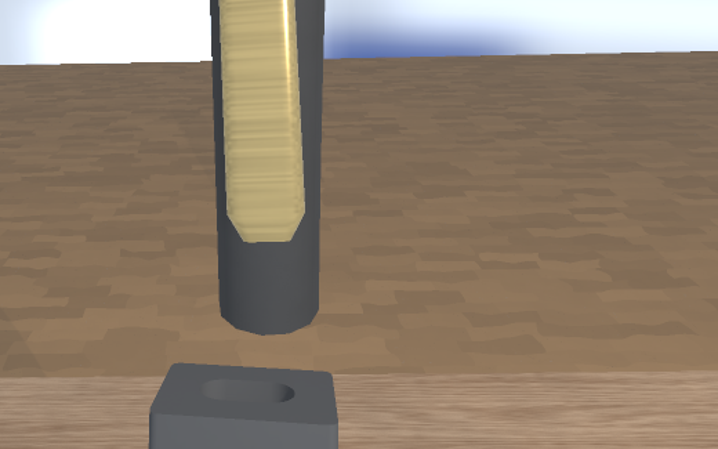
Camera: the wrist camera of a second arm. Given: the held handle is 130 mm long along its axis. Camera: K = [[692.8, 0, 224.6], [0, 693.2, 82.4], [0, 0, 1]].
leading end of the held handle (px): [267, 240]
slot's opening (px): [247, 390]
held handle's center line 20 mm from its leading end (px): [261, 104]
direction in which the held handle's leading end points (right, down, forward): [0.04, 0.99, -0.11]
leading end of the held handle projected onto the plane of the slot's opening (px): [264, 400]
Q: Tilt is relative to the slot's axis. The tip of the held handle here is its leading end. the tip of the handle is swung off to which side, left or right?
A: right
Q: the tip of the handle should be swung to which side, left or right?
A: left
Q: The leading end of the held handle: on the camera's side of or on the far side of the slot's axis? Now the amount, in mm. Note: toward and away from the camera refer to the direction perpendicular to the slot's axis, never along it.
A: 3.2 mm to the camera's side
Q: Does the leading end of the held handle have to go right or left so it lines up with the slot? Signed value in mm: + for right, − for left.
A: -2.6
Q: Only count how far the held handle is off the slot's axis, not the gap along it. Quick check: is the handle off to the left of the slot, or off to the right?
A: It's off to the right.
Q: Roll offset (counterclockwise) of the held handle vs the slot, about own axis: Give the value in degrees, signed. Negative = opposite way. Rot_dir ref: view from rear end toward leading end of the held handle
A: -4
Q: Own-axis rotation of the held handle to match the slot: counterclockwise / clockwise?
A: counterclockwise
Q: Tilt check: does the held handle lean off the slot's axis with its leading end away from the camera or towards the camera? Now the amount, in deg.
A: 4° towards
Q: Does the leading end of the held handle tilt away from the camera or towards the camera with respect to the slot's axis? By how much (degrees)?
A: 4° towards
